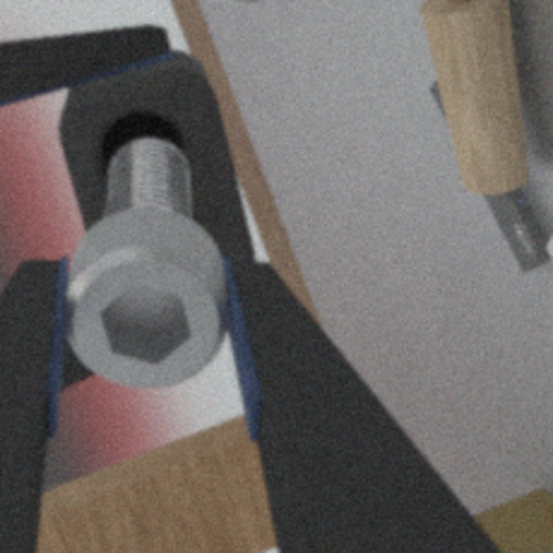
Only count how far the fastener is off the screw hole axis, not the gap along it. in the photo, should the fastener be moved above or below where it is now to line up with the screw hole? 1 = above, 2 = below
1
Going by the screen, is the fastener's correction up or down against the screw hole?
The correction is up on the screen.
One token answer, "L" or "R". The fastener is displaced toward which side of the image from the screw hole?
R
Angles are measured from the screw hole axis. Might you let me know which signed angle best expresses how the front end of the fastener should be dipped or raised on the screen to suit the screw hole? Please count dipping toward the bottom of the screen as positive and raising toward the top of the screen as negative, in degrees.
+10°
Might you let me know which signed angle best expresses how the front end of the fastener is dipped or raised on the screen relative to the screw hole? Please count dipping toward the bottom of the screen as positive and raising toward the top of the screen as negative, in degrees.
-10°
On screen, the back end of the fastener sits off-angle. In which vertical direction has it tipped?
Down
